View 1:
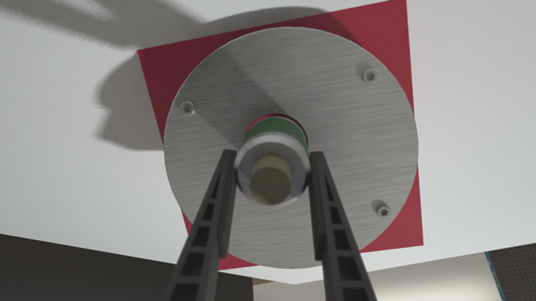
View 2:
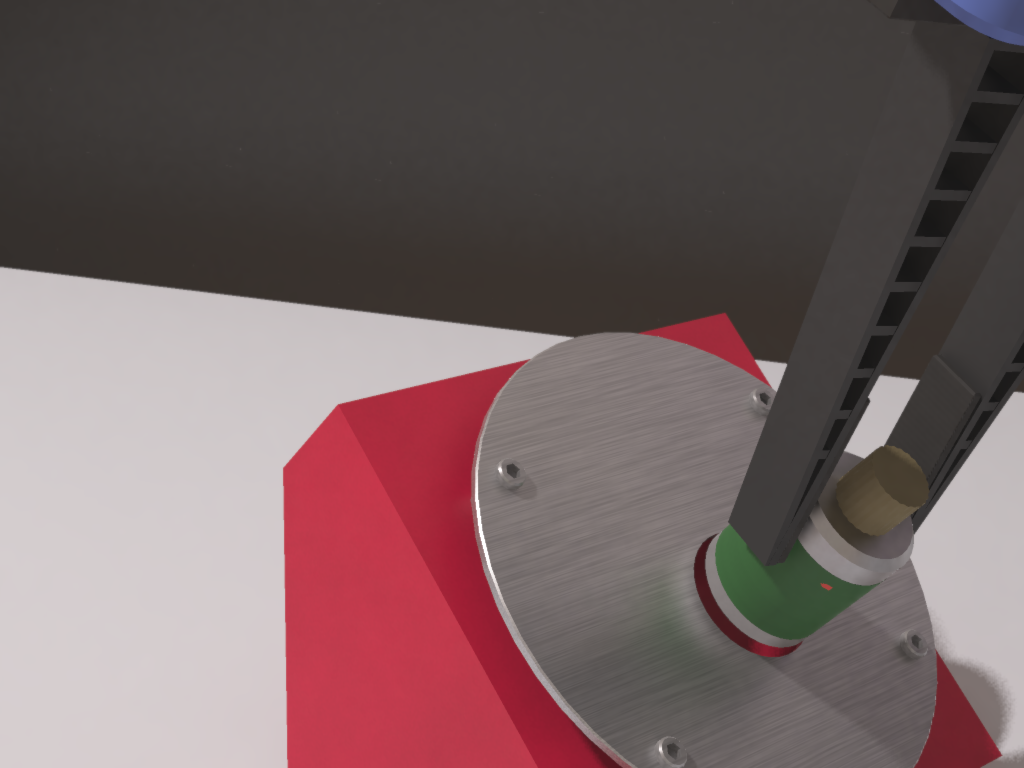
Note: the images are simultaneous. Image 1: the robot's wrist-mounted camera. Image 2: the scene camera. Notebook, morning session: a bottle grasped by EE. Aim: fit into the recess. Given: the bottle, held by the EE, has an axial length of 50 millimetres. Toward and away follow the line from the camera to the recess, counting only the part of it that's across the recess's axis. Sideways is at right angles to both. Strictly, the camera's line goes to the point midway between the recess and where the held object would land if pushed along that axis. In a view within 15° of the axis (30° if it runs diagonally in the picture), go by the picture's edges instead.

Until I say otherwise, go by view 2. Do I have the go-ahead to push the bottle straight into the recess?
Yes. It's lined up and straight, so guide it straight in.
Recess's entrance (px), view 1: (276,144)
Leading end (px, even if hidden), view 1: (275,145)
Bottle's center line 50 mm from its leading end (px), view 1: (269,186)
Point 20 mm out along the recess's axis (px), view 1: (274,158)
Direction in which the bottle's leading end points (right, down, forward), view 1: [0.06, -0.29, 0.95]
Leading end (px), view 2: (755,591)
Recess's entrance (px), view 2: (751,593)
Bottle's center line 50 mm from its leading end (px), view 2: (899,476)
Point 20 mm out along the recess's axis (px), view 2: (806,550)
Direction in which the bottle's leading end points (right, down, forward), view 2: [-0.51, 0.54, 0.67]
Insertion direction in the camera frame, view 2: [-0.51, 0.54, 0.67]
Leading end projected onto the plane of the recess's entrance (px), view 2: (751,593)
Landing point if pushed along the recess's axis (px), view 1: (275,144)
